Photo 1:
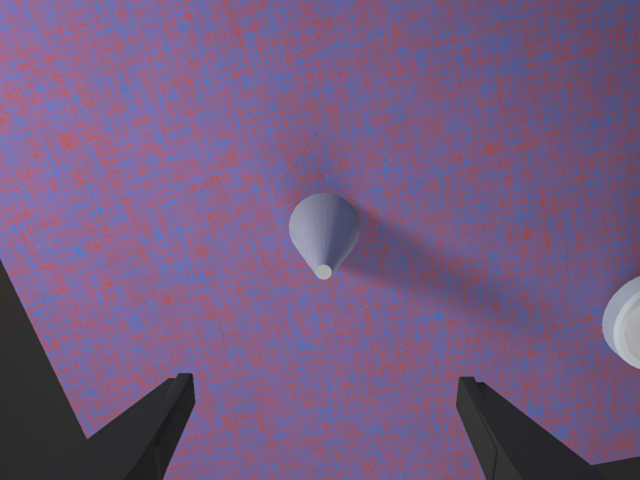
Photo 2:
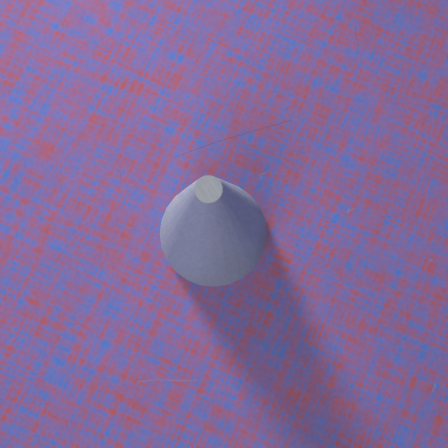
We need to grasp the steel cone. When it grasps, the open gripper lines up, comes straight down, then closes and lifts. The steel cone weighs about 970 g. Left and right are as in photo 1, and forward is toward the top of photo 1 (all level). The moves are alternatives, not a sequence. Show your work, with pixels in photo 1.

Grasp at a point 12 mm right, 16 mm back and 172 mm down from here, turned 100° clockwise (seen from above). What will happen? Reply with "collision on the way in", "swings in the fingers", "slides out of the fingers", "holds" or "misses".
Open fingertips: [331, 317] and [355, 202]
Their height above the table: 76 mm
Way in: clear.
The fingers overlap it by 12 mm from their tips.
They meet a corner or a slope.
That's too steep for friction to hold.
Answer: slides out of the fingers

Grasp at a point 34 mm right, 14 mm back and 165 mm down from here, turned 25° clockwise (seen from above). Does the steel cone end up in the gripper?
Open fingertips: [318, 237] and [431, 288]
Their height above the table: 83 mm
Way in: clear.
The fingers overlap it by 7 mm from their tips.
They only catch its edge, so the first finger pushes it aside.
Answer: No.
